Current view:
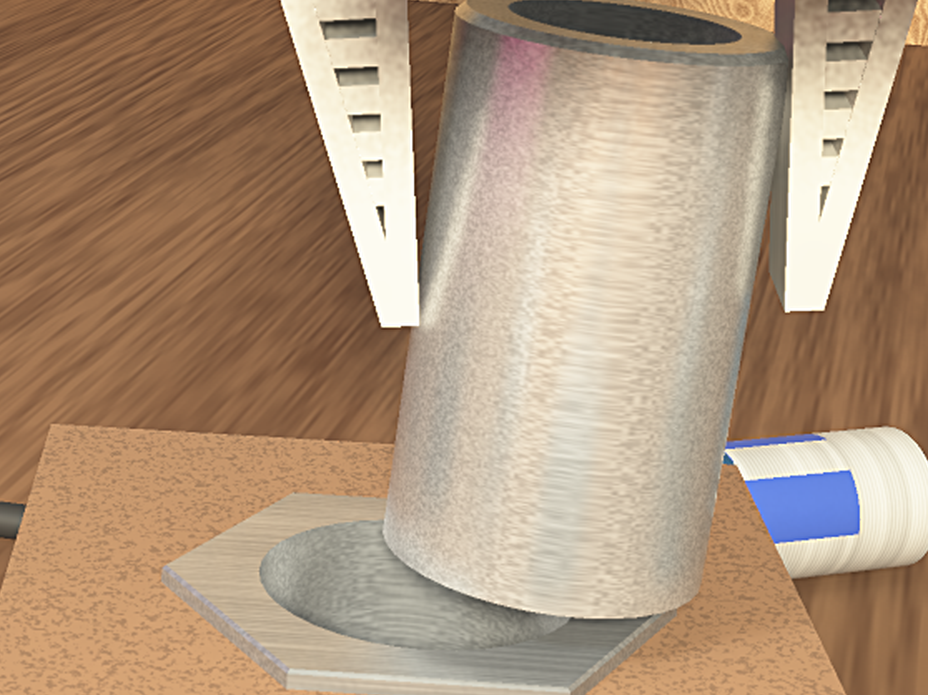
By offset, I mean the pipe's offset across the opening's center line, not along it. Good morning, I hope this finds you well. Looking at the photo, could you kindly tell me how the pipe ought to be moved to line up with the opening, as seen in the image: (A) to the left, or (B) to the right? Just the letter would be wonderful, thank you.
A
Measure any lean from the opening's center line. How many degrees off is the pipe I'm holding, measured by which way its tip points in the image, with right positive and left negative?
-4°
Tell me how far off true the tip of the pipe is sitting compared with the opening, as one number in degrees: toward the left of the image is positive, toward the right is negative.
4°
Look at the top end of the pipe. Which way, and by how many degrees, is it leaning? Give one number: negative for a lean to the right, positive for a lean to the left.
-4°
